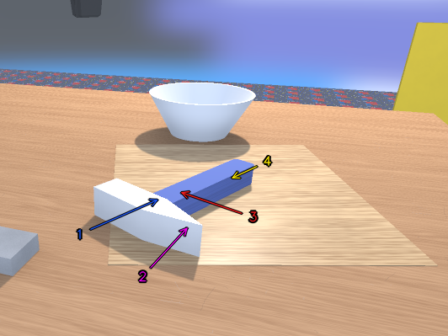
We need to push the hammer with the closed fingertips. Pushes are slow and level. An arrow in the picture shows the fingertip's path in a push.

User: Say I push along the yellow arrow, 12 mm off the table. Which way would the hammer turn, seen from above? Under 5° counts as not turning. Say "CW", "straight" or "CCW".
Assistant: straight
